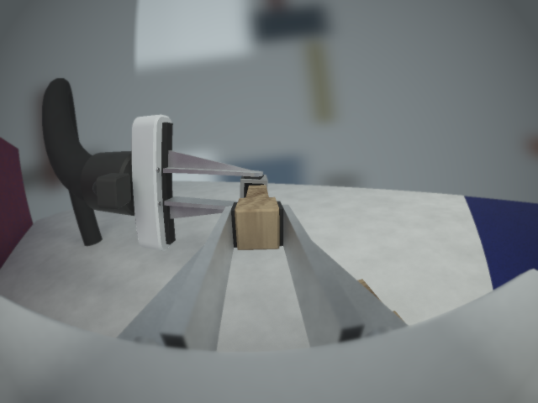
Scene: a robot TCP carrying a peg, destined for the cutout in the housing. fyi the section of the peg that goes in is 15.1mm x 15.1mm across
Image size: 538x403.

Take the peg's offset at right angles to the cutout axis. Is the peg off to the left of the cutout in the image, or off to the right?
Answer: It's off to the right.

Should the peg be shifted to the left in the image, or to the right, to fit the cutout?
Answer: It should be shifted to the left.
